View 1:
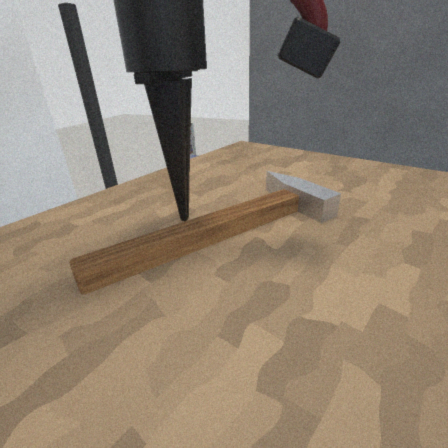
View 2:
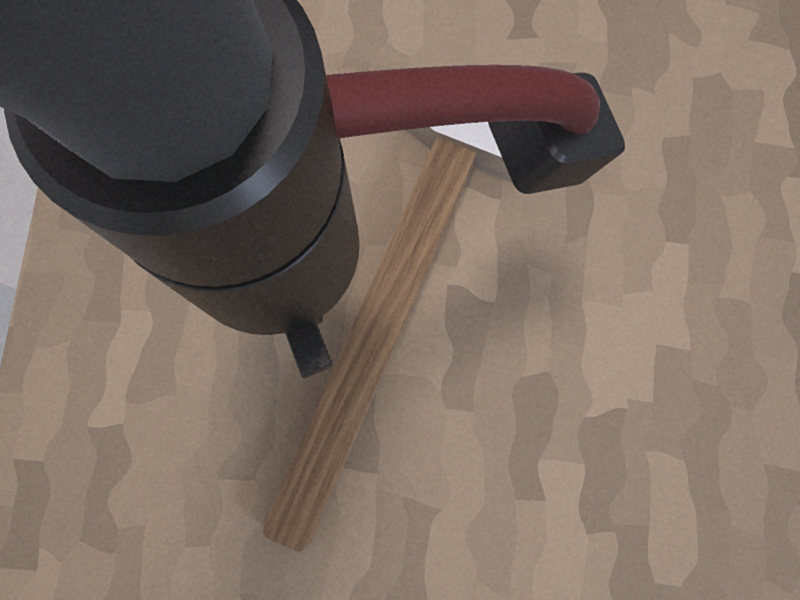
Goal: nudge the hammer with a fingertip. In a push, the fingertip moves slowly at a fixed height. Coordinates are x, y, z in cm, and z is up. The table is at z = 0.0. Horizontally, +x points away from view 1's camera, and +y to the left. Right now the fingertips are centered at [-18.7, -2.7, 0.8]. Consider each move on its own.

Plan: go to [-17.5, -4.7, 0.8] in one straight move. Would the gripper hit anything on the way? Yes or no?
No

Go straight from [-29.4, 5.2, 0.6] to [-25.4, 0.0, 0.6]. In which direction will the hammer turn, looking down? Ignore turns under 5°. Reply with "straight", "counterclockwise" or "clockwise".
straight

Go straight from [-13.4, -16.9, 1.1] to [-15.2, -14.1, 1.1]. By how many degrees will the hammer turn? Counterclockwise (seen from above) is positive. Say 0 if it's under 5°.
0

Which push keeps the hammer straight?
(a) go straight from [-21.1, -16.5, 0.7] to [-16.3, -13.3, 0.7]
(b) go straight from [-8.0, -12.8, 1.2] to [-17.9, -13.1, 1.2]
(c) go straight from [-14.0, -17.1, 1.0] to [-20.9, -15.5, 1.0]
(a)

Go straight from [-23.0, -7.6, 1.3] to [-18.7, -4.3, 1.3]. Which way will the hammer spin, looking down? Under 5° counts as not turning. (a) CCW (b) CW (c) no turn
b

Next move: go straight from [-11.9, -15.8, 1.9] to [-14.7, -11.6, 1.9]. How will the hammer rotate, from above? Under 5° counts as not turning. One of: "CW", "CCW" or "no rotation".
CCW

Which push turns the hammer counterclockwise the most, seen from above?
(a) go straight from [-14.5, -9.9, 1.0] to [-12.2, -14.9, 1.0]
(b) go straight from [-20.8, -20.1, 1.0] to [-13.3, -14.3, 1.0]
(b)

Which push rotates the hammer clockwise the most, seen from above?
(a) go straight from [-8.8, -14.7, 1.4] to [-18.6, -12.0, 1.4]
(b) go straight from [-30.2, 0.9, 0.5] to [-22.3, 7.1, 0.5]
(b)

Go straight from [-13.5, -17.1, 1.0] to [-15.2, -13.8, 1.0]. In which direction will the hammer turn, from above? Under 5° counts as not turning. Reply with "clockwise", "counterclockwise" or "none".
none

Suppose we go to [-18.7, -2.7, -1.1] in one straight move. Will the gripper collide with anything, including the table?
Yes

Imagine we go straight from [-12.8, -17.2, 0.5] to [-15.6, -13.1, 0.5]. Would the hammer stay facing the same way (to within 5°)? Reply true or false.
true

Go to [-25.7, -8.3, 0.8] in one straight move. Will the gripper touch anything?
Yes

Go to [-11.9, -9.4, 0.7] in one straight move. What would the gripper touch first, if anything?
Nothing
